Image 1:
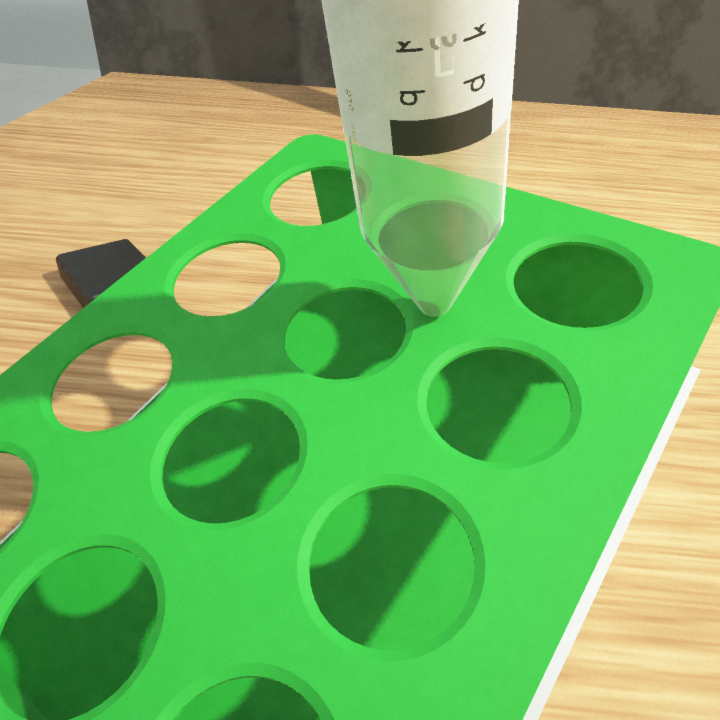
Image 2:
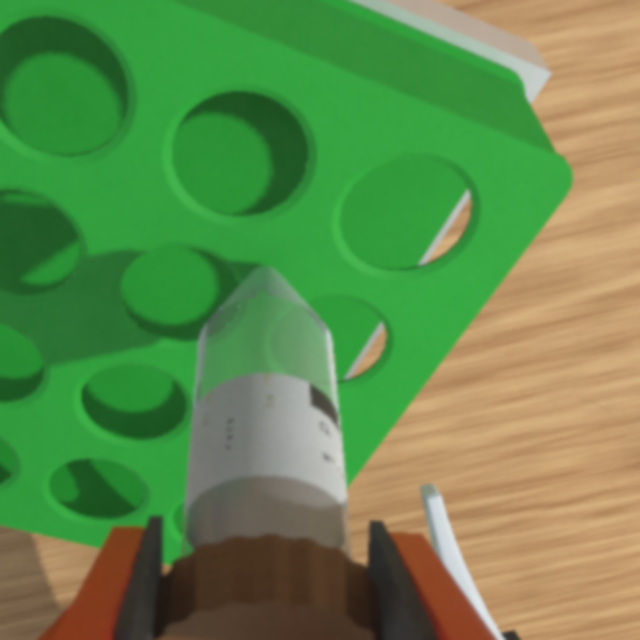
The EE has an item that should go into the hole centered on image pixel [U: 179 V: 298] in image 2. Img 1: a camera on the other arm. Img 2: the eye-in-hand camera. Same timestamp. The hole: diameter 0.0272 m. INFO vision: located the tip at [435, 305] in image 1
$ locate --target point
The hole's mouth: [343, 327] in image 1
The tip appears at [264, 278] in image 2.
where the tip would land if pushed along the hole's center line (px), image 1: [435, 311]
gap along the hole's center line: 2.0 mm
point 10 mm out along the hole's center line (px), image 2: [176, 326]

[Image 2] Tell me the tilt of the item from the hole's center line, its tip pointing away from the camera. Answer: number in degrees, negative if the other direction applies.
0
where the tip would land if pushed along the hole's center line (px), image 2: [264, 273]

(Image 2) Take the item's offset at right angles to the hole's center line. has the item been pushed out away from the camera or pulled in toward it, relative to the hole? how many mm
pulled in toward the camera, 8.2 mm

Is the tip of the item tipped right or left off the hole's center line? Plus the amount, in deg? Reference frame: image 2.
0°
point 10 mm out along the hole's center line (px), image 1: [336, 294]
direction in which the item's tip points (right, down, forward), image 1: [0.13, 0.62, 0.77]
